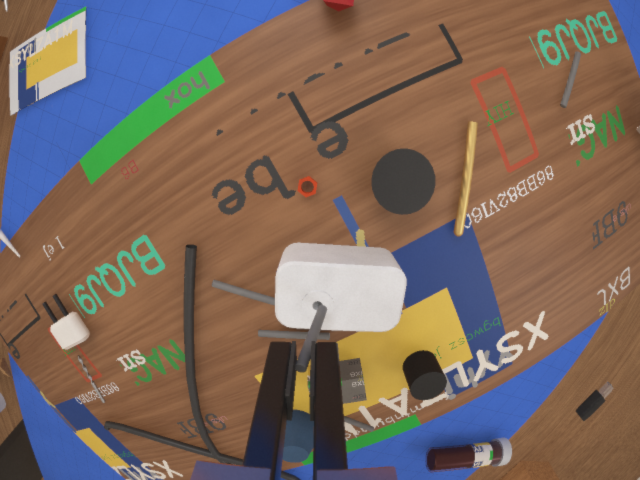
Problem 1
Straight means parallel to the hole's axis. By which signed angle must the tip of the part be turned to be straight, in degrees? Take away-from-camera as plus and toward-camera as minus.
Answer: +2°
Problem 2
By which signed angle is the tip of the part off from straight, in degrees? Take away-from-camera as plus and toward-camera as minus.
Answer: -2°
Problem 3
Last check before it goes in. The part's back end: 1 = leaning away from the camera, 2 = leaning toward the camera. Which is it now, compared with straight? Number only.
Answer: 1
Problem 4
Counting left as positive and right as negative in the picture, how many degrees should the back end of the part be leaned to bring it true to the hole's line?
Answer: -11°
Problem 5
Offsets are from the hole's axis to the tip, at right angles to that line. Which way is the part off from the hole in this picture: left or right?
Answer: right
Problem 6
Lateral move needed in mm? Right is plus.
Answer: -2.4 mm
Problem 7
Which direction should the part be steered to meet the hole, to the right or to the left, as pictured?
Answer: It should be steered to the left.
